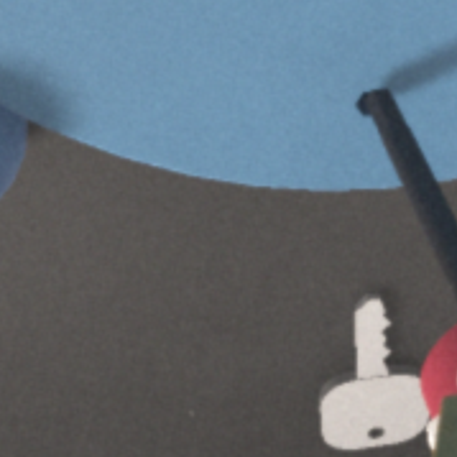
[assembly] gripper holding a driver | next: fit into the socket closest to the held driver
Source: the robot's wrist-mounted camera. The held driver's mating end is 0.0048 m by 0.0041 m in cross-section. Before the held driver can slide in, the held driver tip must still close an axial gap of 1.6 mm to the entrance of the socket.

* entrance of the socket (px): (371, 104)
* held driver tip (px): (378, 98)
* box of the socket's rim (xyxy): [355, 91, 387, 116]
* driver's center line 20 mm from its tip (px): (415, 175)
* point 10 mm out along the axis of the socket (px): (381, 142)
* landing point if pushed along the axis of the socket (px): (377, 92)
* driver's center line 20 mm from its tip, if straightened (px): (400, 179)
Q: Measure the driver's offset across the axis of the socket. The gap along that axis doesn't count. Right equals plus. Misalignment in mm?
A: 1.3 mm
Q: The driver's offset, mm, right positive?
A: 1.3 mm
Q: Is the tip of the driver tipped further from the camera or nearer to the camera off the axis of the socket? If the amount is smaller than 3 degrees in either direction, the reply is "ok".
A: ok
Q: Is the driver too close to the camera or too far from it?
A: Too close
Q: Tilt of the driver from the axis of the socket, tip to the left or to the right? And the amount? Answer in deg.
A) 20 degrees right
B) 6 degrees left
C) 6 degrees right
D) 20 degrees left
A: B
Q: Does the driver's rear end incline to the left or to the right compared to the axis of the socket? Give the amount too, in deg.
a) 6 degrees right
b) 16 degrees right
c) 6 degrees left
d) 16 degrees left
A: a
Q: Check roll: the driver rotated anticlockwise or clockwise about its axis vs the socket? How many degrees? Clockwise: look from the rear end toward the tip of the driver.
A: clockwise, 2 degrees
